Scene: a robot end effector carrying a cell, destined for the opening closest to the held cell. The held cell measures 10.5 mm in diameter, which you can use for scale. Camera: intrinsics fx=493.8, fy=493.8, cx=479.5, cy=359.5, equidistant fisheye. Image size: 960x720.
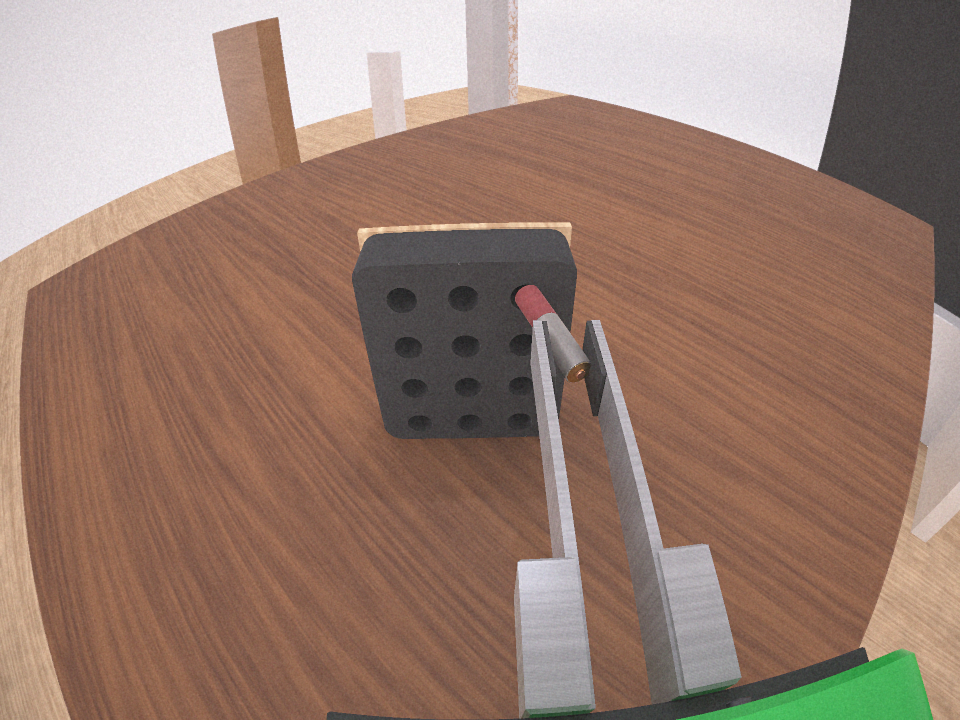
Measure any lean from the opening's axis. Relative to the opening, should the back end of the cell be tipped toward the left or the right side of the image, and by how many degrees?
Toward the left side, 19 degrees
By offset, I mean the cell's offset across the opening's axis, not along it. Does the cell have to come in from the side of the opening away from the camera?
No
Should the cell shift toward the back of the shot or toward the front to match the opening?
Toward the back
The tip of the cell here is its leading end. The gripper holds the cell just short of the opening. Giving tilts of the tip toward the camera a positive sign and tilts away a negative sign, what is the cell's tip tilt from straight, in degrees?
+9°
